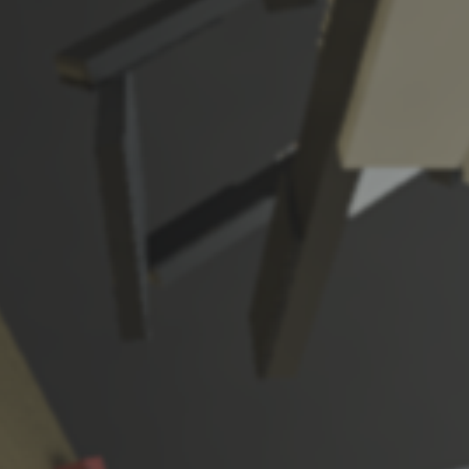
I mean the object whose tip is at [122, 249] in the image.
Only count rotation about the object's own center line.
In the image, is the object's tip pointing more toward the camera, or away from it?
toward
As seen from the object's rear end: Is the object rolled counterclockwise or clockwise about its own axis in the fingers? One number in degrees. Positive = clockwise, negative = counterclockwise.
-11
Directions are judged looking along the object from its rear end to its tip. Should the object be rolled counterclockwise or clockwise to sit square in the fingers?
clockwise
